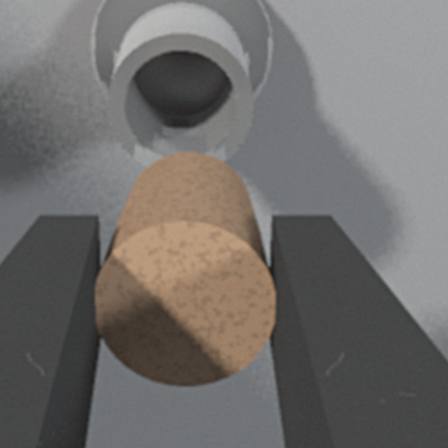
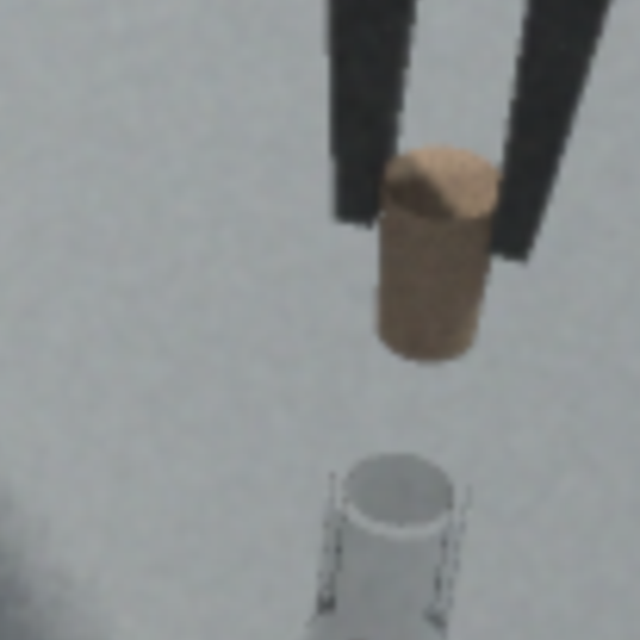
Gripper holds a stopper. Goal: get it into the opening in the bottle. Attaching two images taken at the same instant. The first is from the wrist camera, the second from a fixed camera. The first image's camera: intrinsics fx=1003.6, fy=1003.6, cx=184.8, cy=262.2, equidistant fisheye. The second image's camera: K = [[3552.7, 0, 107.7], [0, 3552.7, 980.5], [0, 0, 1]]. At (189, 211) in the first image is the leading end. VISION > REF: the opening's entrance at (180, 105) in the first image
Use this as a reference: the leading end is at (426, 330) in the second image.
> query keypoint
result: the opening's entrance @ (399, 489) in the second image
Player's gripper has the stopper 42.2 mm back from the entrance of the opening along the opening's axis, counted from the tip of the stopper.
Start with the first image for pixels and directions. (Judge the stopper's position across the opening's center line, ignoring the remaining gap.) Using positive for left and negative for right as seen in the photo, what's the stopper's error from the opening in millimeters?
-1.4 mm
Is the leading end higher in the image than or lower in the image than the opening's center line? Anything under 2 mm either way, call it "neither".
Lower
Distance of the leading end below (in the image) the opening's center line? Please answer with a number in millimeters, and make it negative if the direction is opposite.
5.2
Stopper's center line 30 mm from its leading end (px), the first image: (184, 300)
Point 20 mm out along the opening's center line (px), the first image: (179, 134)
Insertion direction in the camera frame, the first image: [0.00, -0.39, 0.92]
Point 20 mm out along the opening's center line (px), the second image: (411, 407)
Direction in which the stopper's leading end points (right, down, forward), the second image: [-0.02, 0.65, 0.76]
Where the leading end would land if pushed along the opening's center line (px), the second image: (400, 509)
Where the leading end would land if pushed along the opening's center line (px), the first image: (188, 132)
